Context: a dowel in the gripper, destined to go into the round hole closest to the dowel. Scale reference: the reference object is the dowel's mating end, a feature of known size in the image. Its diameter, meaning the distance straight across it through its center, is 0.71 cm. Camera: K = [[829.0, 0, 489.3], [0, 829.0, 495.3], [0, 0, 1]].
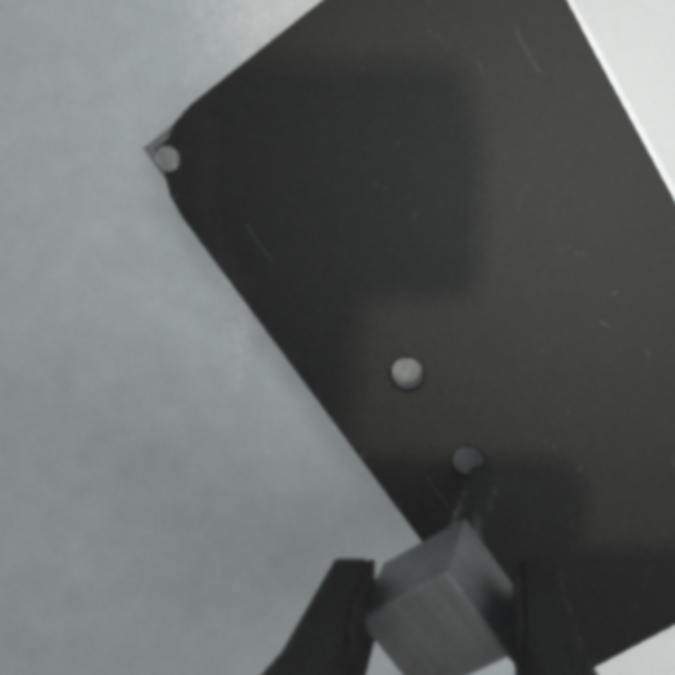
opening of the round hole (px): (467, 462)
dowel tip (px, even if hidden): (483, 477)
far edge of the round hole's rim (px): (466, 477)
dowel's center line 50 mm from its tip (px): (446, 597)
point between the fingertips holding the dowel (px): (444, 593)
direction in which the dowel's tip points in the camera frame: [0.12, -0.42, 0.90]
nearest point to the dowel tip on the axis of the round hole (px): (465, 476)
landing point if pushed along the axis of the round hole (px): (484, 463)
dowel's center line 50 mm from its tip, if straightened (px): (475, 579)
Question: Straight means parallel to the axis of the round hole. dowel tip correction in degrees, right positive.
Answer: -5
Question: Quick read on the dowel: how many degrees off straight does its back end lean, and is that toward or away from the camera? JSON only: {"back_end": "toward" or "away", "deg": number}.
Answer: {"back_end": "away", "deg": 5}
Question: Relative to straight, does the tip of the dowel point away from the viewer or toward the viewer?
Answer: toward
